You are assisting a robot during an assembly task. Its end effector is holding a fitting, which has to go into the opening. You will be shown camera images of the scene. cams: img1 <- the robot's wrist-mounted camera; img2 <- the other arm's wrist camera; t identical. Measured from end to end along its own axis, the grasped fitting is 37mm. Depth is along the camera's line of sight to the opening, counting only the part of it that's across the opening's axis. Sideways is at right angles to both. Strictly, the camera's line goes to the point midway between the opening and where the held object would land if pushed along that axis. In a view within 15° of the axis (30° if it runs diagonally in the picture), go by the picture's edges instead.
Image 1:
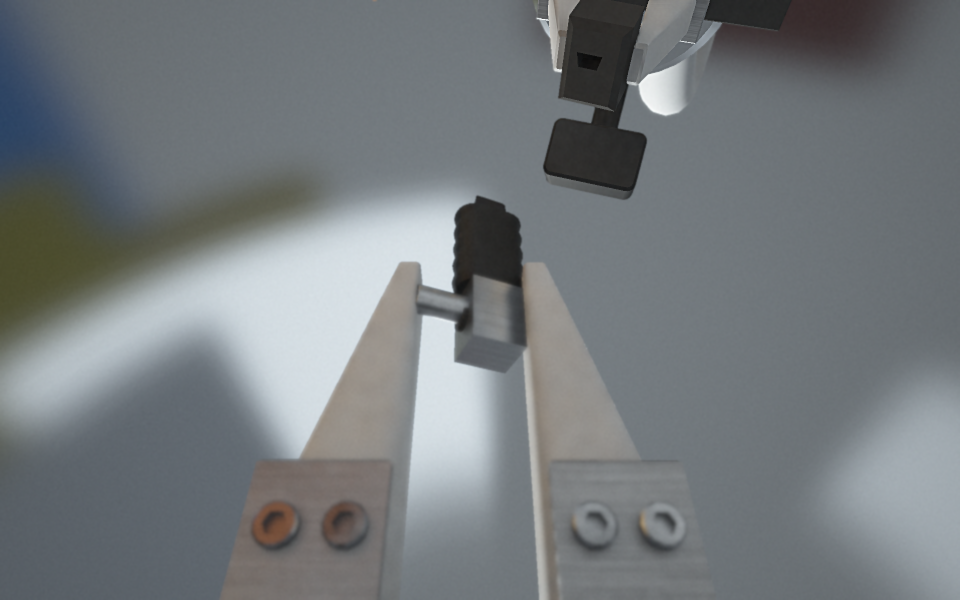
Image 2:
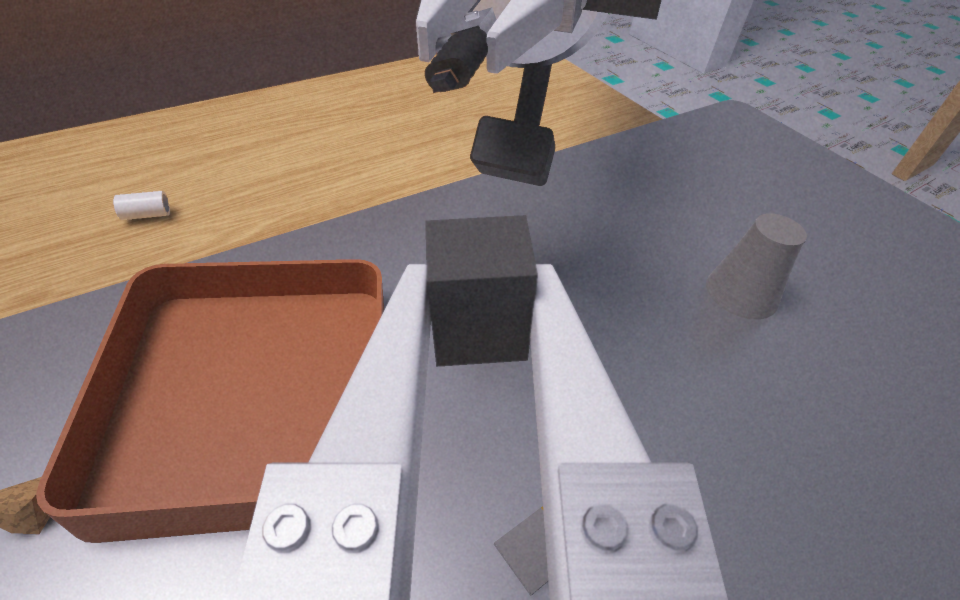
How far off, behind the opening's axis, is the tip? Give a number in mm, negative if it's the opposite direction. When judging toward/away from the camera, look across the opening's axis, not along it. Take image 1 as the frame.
2.5
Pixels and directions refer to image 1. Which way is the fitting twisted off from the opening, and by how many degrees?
Clockwise, 22°
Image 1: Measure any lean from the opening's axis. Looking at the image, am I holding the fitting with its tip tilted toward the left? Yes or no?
Yes
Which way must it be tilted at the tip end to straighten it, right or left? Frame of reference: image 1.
right
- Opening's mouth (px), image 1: [588, 61]
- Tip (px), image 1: [487, 204]
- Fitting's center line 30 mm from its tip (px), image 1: [489, 319]
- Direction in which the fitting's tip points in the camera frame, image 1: [0.00, -0.77, 0.64]
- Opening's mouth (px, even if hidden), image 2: [469, 265]
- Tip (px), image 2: [439, 85]
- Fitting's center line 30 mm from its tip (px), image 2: [475, 36]
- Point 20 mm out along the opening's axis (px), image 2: [463, 198]
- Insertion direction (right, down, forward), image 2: [0.08, 0.77, -0.64]
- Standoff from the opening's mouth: 64.6 mm
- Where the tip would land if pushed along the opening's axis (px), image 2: [451, 261]
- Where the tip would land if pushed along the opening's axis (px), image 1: [575, 63]
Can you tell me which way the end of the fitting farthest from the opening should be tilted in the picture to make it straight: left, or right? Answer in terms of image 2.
Left
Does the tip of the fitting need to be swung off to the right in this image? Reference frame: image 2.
Yes.
